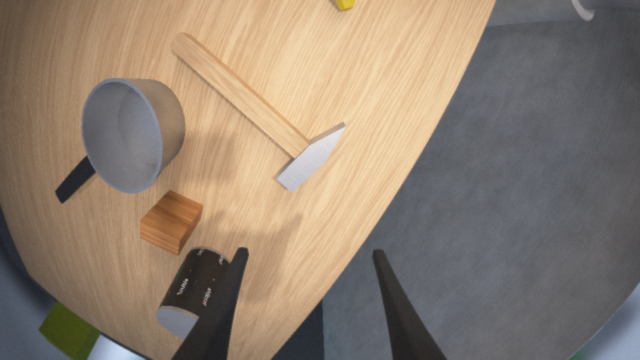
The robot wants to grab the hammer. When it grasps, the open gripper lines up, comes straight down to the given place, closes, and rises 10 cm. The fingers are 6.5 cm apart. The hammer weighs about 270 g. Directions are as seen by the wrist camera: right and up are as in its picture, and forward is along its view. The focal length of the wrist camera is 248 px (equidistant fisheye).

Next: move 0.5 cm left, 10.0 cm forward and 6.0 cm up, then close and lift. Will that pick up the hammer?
No

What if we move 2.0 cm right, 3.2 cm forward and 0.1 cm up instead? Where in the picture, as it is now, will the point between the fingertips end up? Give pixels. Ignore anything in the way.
(343, 237)

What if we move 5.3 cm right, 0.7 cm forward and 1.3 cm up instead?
(406, 224)
